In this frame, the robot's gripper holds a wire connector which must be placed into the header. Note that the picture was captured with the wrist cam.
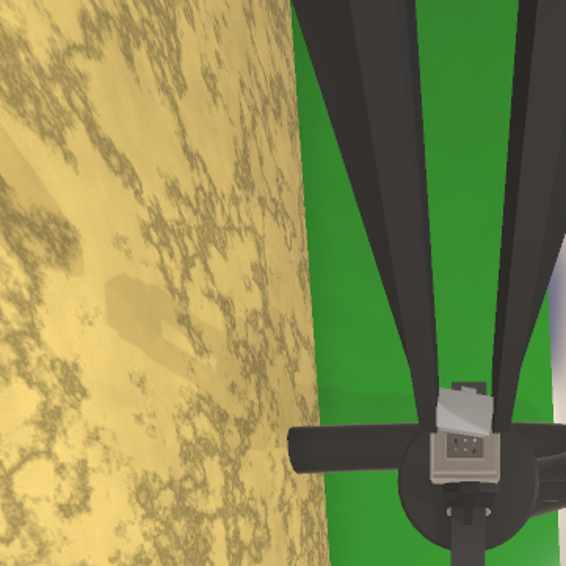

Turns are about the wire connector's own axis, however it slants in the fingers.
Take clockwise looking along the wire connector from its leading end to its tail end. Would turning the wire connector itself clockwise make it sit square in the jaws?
Yes
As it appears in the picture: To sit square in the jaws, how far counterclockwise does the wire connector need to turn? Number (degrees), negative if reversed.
+9
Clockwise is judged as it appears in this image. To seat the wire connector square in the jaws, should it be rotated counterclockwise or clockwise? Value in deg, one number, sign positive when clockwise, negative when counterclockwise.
-9
